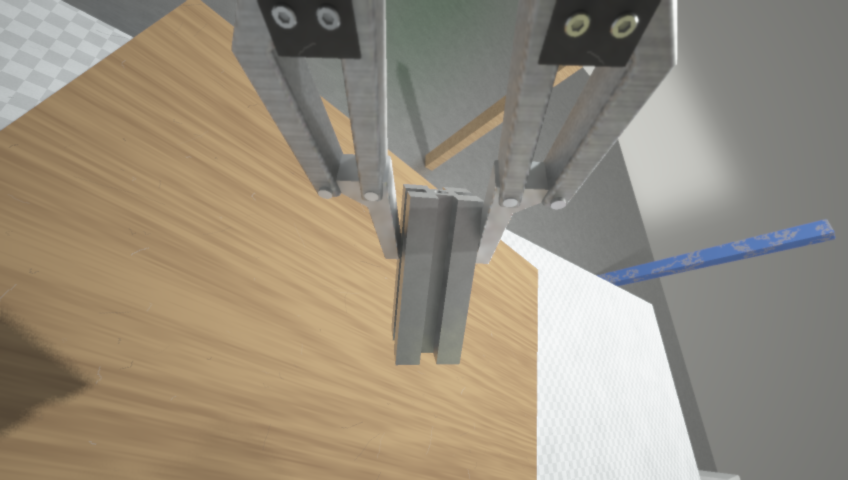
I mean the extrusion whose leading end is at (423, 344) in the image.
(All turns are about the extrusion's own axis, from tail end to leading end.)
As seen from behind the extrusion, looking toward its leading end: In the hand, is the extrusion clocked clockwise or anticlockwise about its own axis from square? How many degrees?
11° anticlockwise
